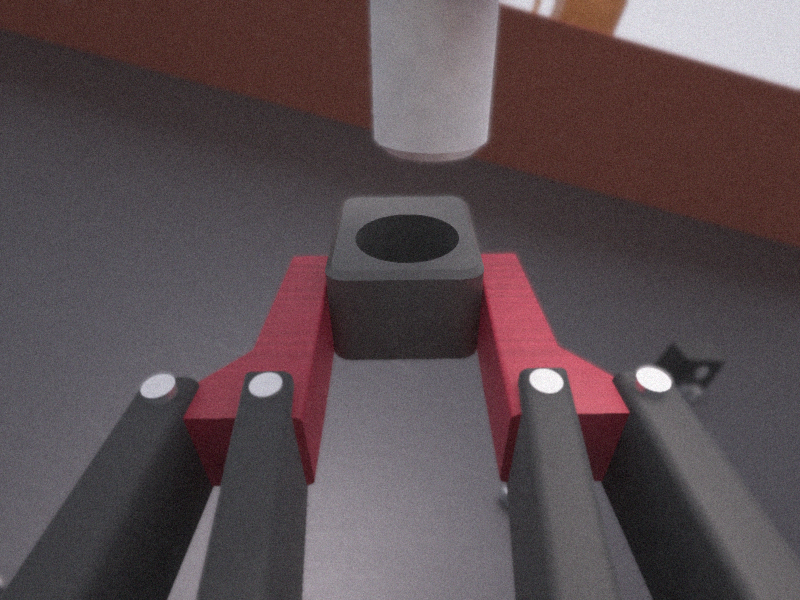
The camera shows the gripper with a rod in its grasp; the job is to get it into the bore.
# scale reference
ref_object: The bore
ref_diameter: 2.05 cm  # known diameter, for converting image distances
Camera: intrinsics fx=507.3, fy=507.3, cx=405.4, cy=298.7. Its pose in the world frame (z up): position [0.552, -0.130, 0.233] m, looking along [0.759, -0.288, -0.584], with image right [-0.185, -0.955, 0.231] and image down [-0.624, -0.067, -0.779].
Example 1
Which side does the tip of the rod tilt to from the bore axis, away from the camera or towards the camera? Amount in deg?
2° towards
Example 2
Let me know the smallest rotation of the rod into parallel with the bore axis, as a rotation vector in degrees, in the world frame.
[-1, -2, 1]
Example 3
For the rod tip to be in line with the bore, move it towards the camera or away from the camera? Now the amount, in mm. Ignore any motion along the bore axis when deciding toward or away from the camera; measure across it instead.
1 mm towards
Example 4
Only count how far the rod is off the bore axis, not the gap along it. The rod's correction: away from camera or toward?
Toward the camera.
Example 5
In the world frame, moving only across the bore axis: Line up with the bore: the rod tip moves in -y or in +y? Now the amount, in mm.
4 mm +y
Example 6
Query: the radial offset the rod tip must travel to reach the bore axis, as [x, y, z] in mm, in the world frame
[0.2, 4.2, -1.0]
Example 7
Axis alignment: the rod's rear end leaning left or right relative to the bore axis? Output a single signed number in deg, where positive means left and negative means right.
-1
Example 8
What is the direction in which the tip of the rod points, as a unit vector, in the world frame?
[-0.12, -0.21, -0.97]
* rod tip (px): (430, 148)
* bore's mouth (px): (407, 236)
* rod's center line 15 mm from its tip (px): (432, 56)
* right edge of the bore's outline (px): (458, 236)
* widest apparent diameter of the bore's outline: 104 px
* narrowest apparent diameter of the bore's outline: 48 px
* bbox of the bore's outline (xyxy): [355, 214, 459, 262]
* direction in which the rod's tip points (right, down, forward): [0.00, 0.84, 0.54]
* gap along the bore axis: 17 mm
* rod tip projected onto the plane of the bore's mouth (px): (428, 235)
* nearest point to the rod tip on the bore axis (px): (406, 149)
